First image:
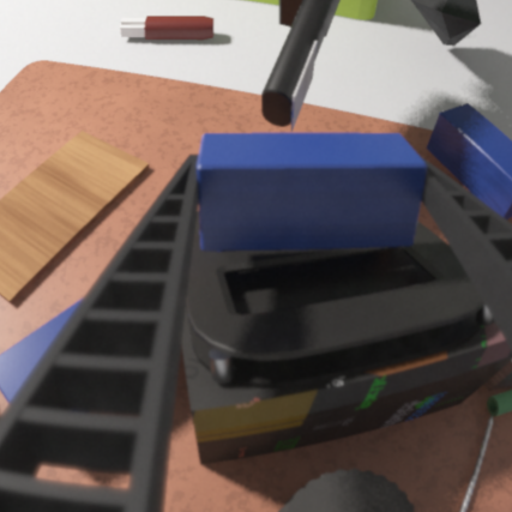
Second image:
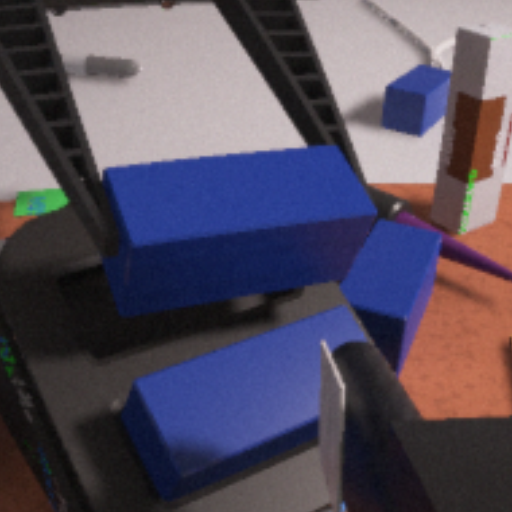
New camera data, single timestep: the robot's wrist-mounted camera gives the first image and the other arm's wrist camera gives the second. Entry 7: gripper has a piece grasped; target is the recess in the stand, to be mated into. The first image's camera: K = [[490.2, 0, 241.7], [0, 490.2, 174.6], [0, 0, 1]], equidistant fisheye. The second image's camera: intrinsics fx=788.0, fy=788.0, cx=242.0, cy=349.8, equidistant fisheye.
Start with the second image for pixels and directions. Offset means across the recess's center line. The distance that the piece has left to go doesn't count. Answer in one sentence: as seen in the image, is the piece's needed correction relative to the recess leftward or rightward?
Its needed correction is leftward.
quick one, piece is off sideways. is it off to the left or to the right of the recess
to the right
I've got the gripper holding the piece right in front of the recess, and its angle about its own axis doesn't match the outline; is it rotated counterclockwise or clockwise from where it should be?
It's rotated 10° clockwise from where it should be.
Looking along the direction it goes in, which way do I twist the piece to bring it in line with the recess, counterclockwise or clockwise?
Twist it 10° counterclockwise.
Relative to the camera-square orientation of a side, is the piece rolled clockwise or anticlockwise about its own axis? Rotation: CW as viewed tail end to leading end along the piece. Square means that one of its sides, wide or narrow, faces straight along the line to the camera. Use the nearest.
Anticlockwise
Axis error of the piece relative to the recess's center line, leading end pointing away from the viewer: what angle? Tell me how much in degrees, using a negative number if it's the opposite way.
-4
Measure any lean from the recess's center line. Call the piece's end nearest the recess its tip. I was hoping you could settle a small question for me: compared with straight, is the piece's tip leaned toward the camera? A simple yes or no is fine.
Yes
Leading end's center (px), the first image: (305, 227)
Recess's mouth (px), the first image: (329, 274)
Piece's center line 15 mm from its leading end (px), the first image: (308, 175)
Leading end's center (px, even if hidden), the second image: (223, 260)
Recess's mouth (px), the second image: (180, 282)
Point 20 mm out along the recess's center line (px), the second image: (201, 232)
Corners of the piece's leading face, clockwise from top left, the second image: (98, 243), (309, 214), (344, 278), (122, 317)
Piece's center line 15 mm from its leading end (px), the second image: (236, 213)
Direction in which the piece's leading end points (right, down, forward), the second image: [-0.20, 0.56, 0.80]
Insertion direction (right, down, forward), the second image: [-0.28, 0.46, 0.84]
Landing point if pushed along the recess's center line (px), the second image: (209, 290)
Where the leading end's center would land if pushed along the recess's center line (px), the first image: (305, 270)
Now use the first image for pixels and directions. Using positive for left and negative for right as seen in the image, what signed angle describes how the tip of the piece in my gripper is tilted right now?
3°
